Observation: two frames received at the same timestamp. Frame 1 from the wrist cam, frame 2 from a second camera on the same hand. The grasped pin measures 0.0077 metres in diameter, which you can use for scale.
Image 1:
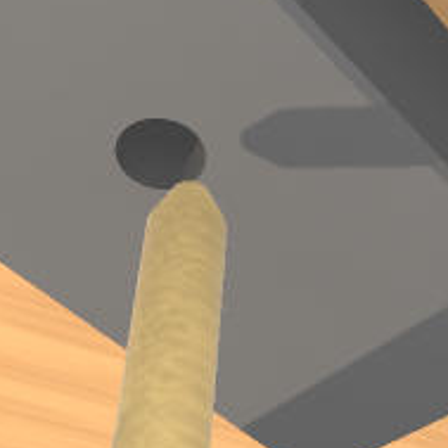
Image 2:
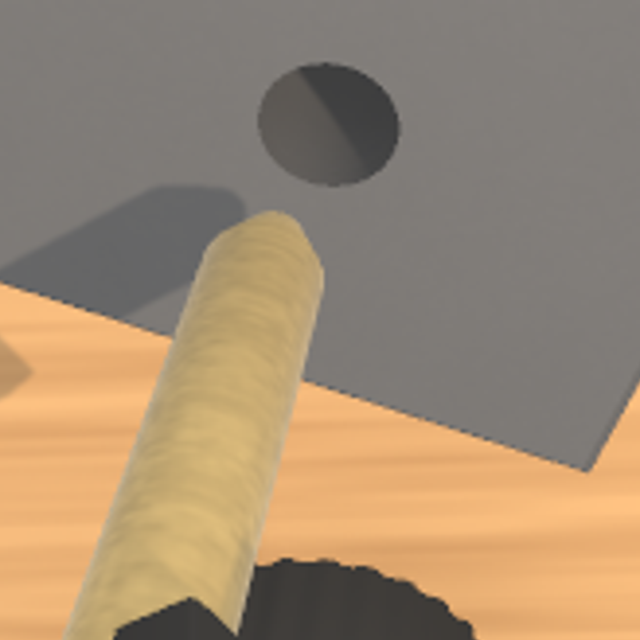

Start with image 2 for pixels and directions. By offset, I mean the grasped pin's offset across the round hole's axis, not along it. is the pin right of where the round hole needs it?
no

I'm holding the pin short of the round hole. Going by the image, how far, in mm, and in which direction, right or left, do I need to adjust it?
1.8 mm, right

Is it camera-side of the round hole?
No.

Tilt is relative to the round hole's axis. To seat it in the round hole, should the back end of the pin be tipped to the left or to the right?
right

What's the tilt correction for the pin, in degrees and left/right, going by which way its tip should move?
2° left
